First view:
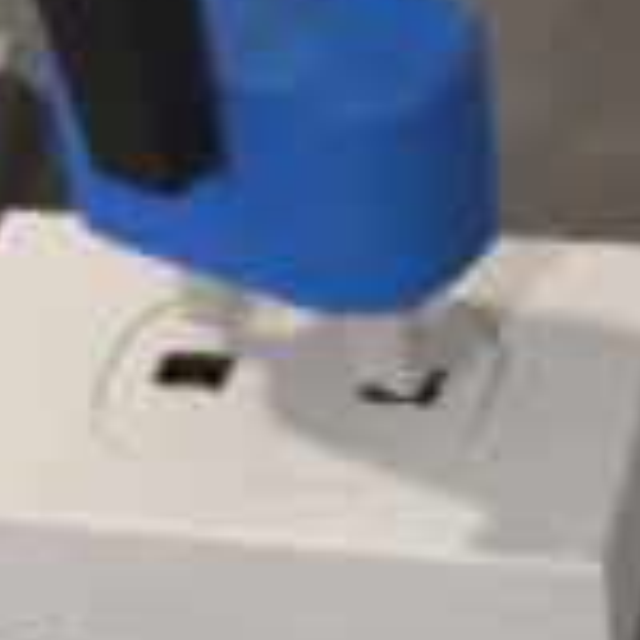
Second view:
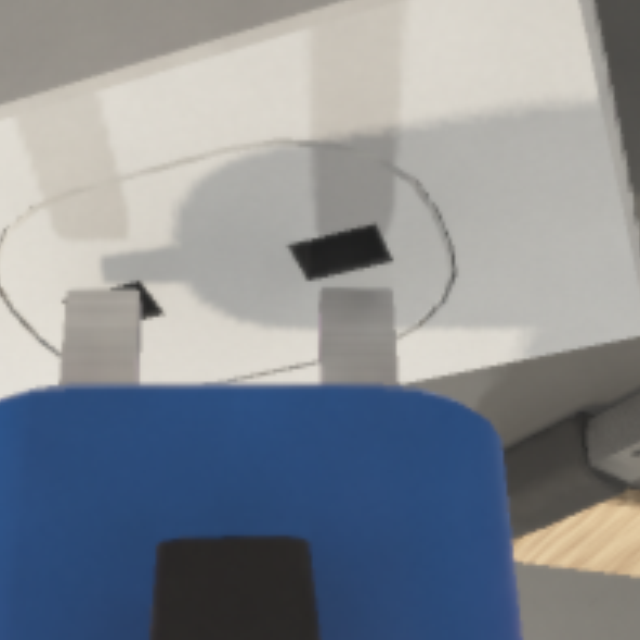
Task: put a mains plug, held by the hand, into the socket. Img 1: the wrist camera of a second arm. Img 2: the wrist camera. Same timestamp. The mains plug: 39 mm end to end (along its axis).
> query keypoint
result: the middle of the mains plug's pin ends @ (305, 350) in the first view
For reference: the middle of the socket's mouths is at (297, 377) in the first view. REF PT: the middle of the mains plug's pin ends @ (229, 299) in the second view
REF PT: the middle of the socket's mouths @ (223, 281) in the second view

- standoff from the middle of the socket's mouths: 3 mm
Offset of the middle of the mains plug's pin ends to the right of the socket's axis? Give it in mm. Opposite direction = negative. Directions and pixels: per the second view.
+1
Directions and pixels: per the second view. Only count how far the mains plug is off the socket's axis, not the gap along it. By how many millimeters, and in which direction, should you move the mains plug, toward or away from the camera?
1 mm away from the camera
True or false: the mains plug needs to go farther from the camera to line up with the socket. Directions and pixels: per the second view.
True
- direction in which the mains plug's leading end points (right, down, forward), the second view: [0.01, -0.88, 0.48]
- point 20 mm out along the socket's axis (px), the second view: (223, 479)
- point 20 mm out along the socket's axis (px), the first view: (271, 216)
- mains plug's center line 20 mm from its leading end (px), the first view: (280, 184)
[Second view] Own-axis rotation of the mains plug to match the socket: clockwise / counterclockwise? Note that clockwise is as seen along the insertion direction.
counterclockwise
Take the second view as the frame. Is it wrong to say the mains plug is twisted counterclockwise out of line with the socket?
Yes
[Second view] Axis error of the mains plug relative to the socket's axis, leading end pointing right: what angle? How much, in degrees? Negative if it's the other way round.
0
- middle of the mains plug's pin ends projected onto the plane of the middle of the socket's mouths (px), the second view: (229, 273)
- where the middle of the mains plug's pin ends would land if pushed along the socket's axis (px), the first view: (308, 372)
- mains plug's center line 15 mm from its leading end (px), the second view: (228, 447)
